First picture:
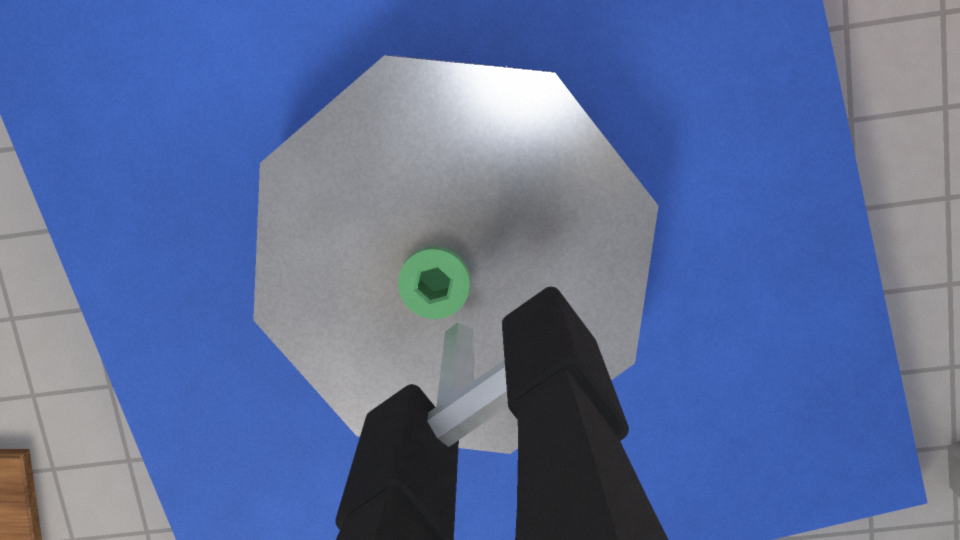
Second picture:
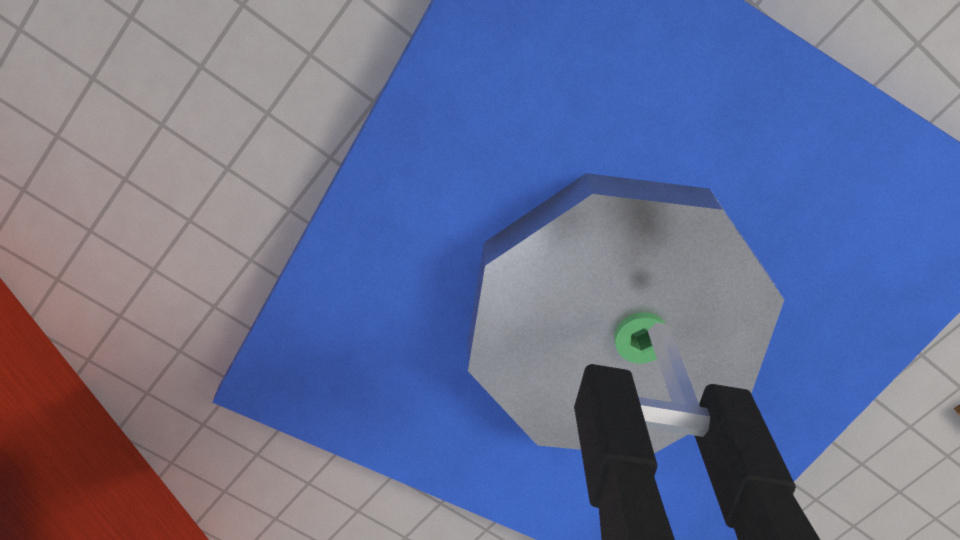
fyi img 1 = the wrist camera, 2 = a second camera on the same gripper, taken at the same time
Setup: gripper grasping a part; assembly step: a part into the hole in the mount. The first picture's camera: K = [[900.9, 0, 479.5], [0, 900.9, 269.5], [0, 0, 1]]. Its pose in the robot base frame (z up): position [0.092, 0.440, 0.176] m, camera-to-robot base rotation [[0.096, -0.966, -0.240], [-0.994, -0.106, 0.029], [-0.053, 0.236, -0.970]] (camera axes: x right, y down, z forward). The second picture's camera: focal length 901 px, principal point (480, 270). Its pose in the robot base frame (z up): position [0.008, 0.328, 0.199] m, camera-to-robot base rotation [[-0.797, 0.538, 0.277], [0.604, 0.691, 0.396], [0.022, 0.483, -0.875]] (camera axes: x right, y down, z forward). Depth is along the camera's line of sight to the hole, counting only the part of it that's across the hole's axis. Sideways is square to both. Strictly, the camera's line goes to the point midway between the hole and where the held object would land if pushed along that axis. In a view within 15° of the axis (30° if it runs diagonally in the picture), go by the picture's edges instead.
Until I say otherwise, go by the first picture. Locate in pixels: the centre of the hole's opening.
(433, 284)
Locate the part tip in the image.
(459, 336)
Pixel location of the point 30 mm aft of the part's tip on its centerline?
(455, 403)
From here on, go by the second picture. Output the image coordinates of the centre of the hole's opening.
(642, 341)
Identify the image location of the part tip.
(659, 331)
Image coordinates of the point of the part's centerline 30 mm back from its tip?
(685, 405)
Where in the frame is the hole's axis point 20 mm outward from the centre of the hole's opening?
(658, 389)
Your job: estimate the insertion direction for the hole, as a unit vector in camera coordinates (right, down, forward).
[-0.02, -0.48, 0.88]
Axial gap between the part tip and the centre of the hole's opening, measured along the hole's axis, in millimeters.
10 mm
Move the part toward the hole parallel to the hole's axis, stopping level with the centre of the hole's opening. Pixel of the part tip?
(651, 310)
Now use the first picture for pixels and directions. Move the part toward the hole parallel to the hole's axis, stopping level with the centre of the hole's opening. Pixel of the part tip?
(463, 321)
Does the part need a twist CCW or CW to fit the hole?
It needs a 19.7° twist CW.
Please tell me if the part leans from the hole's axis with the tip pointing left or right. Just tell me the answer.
Left
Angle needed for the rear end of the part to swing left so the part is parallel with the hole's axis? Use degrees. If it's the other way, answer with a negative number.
3.2
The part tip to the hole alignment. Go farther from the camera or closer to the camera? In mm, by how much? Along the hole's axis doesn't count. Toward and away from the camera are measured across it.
Closer, 5 mm
